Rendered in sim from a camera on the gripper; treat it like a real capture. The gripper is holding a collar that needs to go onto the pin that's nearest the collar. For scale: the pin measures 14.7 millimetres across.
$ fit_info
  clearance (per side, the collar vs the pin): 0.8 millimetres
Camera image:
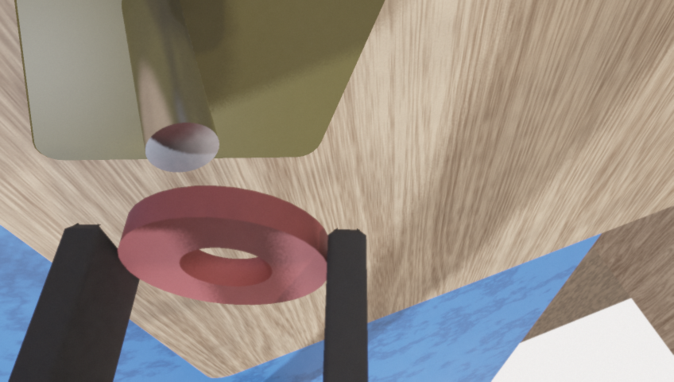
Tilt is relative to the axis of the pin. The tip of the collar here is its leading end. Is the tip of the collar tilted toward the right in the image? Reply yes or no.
yes

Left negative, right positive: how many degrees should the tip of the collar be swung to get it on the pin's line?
-20.4°
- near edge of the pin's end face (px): (176, 123)
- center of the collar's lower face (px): (231, 239)

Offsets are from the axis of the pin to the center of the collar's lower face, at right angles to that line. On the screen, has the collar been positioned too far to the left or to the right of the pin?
It has been positioned too far to the right.

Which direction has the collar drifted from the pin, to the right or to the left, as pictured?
It has drifted to the right.
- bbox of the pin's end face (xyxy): [145, 122, 219, 172]
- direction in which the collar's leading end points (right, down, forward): [0.02, -0.84, 0.55]
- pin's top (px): (183, 148)
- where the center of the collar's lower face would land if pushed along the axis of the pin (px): (207, 147)

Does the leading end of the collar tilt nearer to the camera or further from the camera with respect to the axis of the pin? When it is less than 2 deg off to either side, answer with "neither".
nearer

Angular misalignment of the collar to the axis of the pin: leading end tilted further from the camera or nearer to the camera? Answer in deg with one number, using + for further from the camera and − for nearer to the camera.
-3.6
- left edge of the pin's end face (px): (146, 156)

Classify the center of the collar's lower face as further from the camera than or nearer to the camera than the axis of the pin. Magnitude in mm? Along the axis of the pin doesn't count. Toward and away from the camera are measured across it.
further, 1 mm

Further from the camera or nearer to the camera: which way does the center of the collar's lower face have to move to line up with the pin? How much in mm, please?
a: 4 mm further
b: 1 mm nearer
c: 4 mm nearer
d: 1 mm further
b
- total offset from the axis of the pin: 5 mm
